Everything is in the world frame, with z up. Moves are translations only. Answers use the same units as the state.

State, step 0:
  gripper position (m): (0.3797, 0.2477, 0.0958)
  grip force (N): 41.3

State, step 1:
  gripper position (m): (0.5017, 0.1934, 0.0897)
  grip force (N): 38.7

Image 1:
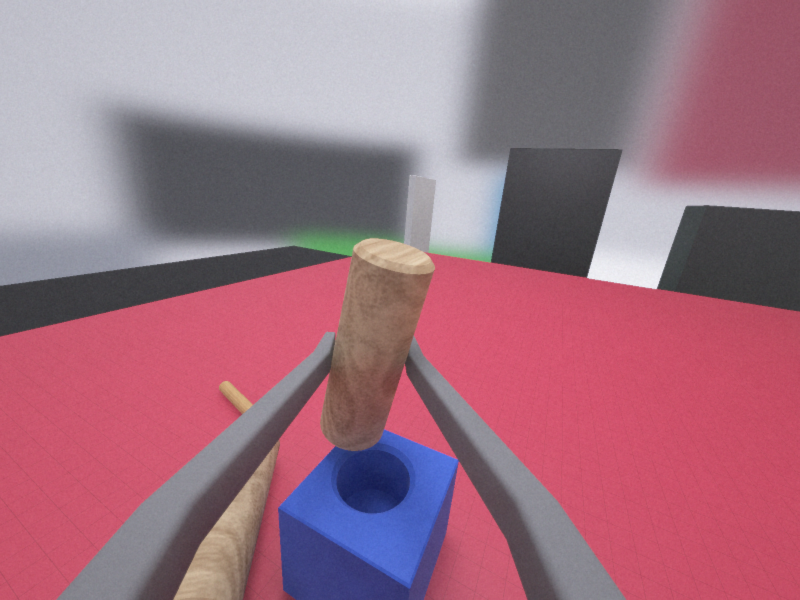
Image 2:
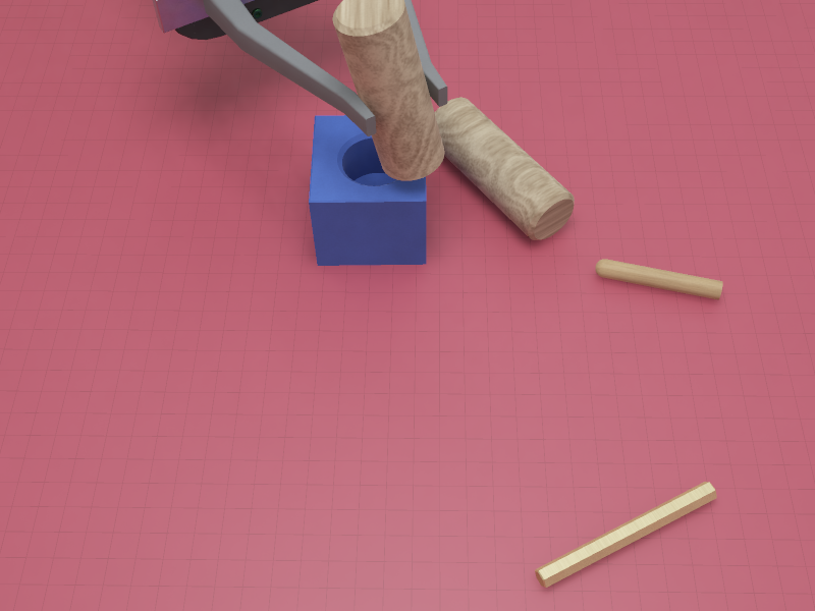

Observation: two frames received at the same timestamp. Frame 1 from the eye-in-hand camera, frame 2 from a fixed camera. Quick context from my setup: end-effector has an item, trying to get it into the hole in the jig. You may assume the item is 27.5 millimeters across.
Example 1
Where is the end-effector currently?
(0.5017, 0.1934, 0.0897)
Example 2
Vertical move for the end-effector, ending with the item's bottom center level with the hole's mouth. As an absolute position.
(0.5017, 0.1934, 0.0811)
